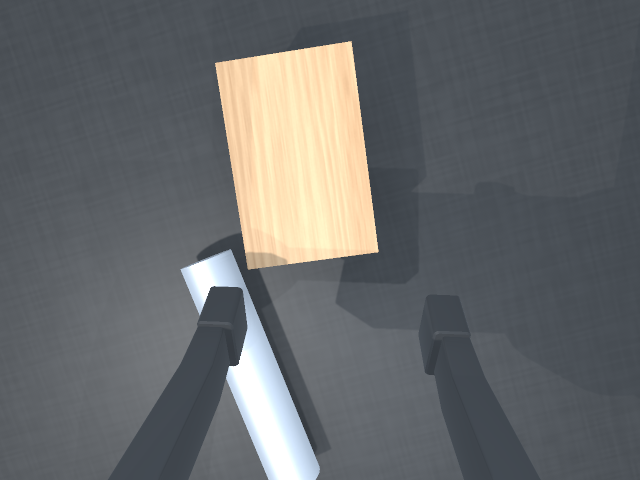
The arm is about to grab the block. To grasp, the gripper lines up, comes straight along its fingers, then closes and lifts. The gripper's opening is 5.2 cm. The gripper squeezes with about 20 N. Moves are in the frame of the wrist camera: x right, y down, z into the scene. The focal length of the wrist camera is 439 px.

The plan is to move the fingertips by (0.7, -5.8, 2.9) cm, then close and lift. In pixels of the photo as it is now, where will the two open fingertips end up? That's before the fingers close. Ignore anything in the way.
(279, 135) and (423, 139)

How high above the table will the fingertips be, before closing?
3.9 cm

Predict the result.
A finger hits the block on the way in.

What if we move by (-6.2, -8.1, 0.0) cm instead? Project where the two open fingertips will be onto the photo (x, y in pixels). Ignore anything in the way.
(38, 36) and (211, 39)

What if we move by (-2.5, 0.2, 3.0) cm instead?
(192, 302) and (334, 307)

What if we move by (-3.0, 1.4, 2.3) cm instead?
(170, 337) and (318, 344)

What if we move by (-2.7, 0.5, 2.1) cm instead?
(178, 314) and (328, 320)

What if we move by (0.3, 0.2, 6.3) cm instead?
(275, 291) and (394, 295)

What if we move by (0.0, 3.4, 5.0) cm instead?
(266, 372) and (393, 378)

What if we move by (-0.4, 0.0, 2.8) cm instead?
(246, 296) and (391, 302)
